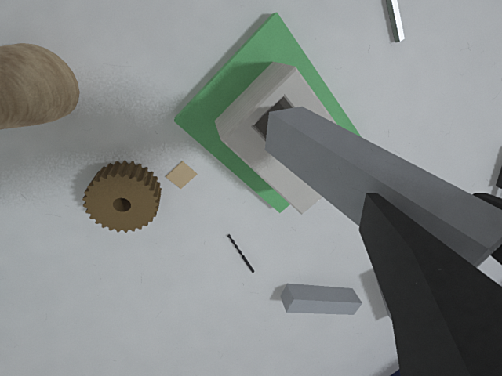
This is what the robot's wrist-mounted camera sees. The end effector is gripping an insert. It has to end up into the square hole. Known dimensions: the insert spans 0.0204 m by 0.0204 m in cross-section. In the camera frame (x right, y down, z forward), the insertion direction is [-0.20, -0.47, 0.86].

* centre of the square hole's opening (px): x=280, y=125
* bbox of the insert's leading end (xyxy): [265, 107, 299, 147]
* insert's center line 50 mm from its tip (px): x=361, y=179
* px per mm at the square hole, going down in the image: 1.8
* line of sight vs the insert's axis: 47 degrees
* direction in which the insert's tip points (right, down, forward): [-0.52, -0.54, 0.66]
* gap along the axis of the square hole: 6.7 mm
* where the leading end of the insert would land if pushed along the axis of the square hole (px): x=278, y=124
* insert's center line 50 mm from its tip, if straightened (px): x=328, y=169

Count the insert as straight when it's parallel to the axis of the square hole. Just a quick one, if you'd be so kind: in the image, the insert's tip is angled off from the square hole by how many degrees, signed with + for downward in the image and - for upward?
-9°

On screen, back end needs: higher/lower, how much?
Higher, 9°

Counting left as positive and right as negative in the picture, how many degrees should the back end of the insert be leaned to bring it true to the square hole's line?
20°

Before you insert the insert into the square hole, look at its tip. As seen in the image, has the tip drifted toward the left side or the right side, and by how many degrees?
The left side, 20 degrees

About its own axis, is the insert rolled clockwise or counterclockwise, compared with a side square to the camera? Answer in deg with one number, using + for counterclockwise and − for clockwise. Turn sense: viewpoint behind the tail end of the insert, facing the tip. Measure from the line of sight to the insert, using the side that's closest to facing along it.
+34

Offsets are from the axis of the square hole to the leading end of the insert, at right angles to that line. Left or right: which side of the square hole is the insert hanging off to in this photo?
left
